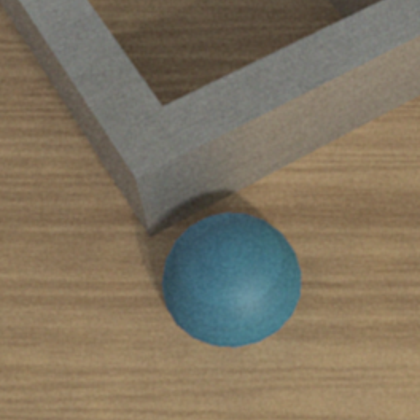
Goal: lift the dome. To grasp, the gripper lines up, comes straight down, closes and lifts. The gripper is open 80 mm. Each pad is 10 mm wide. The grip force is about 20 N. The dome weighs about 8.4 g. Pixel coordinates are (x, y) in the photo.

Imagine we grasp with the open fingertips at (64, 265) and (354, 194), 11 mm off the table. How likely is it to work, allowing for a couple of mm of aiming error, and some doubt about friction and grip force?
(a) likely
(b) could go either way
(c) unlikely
c
